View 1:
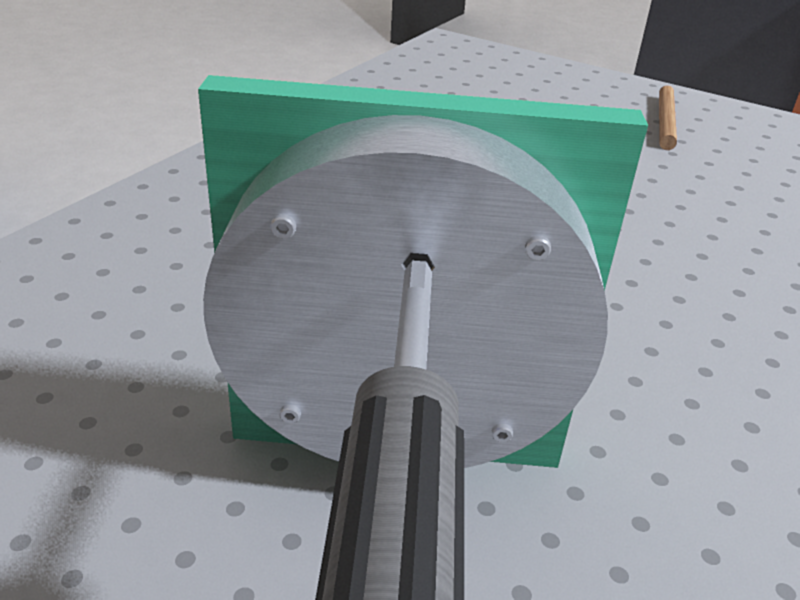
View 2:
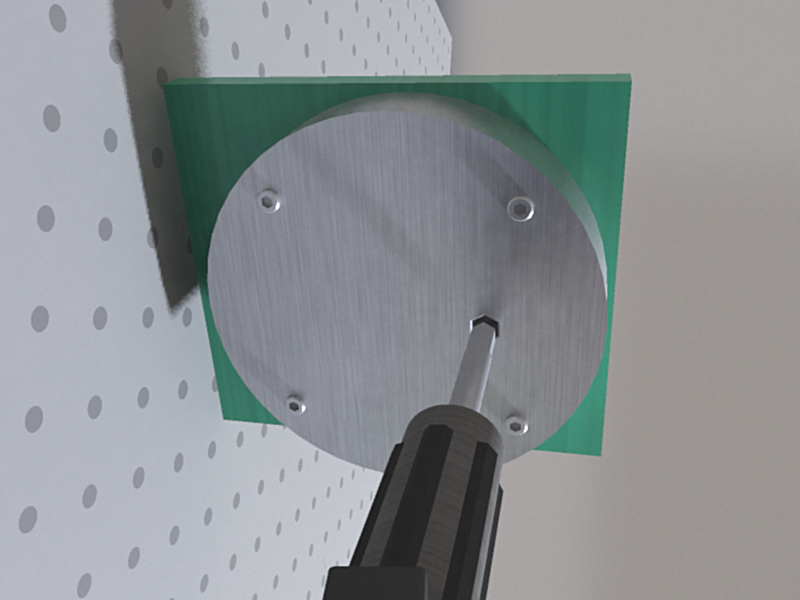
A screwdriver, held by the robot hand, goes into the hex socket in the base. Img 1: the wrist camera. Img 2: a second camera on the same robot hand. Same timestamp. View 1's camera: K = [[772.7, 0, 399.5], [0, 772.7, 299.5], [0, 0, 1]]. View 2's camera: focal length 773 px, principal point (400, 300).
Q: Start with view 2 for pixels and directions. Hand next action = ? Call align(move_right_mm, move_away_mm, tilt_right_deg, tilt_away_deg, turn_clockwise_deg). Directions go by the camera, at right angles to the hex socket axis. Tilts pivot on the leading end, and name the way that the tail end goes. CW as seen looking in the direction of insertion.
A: align(0.0, -0.2, 0, 0, 0)
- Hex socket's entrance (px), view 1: (417, 265)
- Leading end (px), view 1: (418, 270)
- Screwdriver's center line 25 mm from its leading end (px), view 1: (411, 346)
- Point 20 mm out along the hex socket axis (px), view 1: (412, 324)
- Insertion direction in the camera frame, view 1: [0.07, -0.59, 0.81]
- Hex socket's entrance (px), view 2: (484, 328)
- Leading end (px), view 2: (483, 333)
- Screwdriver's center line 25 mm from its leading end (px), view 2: (466, 397)
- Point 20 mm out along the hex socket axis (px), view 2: (471, 377)
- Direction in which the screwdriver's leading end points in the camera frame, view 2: [0.22, -0.44, 0.87]
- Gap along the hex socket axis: 2 mm
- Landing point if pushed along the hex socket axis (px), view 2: (484, 329)
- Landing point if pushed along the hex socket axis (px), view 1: (418, 265)

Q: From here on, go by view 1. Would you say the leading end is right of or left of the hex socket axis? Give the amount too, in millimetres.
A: 0 mm

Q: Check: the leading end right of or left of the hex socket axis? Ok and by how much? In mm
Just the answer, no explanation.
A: 0 mm
